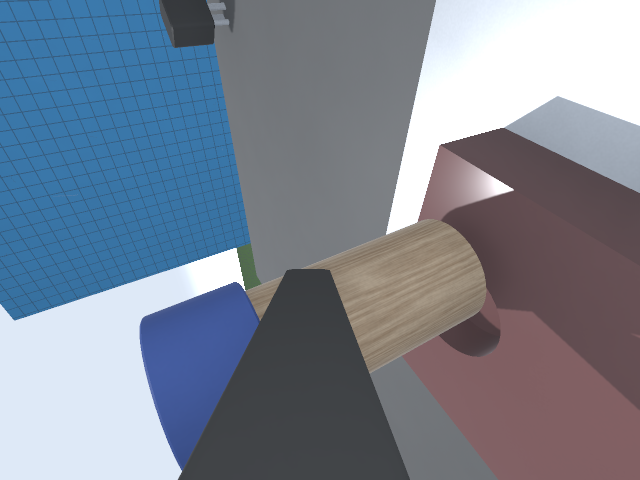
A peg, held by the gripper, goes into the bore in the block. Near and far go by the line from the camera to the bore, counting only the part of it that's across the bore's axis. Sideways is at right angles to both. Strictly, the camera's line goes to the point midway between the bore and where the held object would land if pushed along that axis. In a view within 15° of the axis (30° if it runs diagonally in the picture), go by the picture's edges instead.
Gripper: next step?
Swing the peg's rear end 2 degrees to the near side, pivoting on its tip. Shift the peg 0.0115 m toward the bottom of the picture and 0.0157 m to the far side. Then guide it straight in.

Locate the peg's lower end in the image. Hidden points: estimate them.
(442, 268)

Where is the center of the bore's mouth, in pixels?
(452, 305)

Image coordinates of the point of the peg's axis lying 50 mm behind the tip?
(292, 339)

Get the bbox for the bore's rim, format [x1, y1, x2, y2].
[415, 254, 500, 356]

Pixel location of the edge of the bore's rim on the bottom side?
(481, 356)

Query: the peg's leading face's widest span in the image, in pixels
108 px

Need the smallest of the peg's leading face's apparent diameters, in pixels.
65 px

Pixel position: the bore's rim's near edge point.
(488, 290)

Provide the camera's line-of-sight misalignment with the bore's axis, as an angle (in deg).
53 degrees

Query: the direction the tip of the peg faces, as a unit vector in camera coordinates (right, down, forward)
[0.88, -0.33, 0.35]

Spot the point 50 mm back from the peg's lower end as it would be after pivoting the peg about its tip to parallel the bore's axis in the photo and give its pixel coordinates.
(293, 337)
